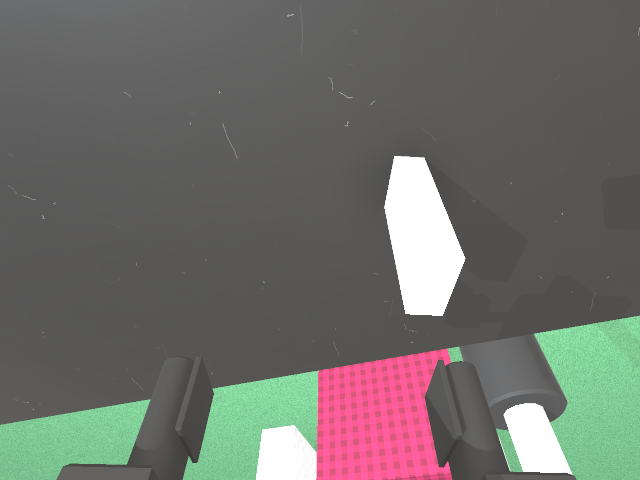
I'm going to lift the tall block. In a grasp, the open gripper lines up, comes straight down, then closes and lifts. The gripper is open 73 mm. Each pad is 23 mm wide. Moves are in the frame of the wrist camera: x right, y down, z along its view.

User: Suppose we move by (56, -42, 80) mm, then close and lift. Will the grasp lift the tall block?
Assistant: Yes.

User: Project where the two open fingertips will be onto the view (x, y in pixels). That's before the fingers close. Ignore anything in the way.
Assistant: (356, 244) and (492, 246)

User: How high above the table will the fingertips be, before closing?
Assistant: 68 mm

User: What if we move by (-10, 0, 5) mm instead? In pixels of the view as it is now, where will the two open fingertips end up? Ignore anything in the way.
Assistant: (181, 370) and (396, 374)

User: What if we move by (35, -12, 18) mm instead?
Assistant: (316, 327) and (511, 330)
